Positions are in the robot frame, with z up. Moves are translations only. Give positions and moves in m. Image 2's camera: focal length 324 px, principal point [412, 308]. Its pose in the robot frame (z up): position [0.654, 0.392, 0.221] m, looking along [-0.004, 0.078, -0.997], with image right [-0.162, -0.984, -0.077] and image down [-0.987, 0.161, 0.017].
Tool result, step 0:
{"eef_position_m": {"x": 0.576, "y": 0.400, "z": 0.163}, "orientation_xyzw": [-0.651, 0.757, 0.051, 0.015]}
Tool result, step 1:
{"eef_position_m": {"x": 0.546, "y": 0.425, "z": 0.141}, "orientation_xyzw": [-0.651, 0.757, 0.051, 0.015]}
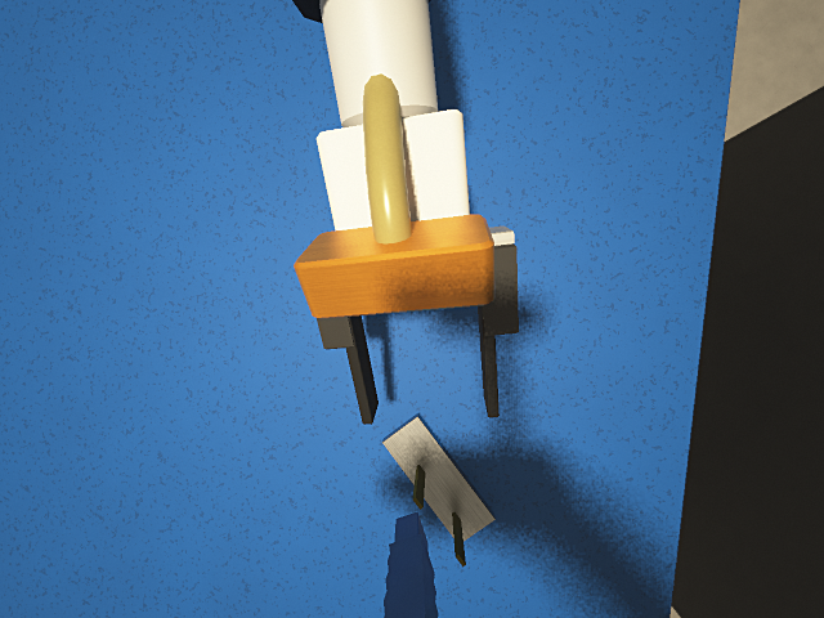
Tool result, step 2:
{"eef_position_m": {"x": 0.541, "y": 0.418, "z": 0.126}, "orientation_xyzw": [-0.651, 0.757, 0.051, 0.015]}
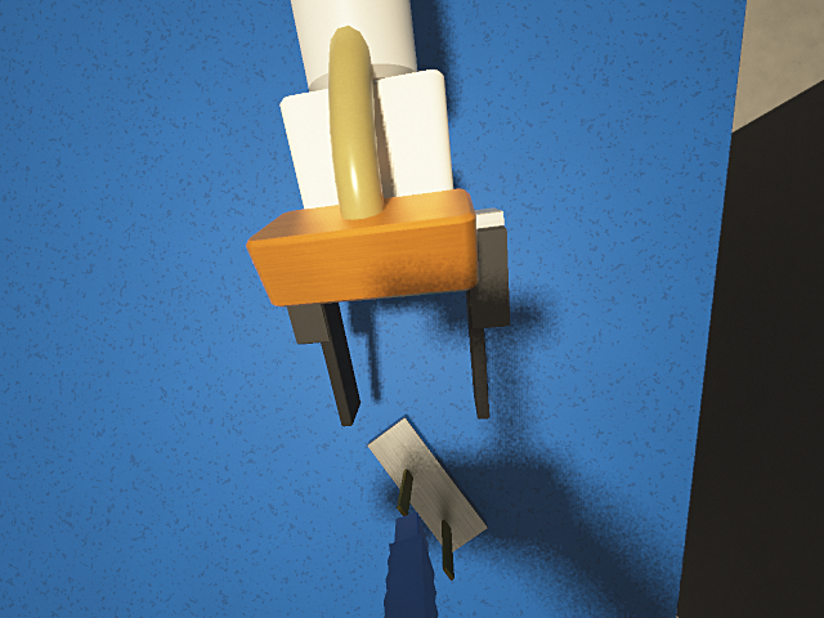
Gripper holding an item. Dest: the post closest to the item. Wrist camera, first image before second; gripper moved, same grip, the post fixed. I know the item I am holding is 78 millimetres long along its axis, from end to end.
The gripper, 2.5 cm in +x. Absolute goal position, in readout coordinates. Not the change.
{"x": 0.566, "y": 0.418, "z": 0.126}

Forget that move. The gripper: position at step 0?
{"x": 0.576, "y": 0.400, "z": 0.163}
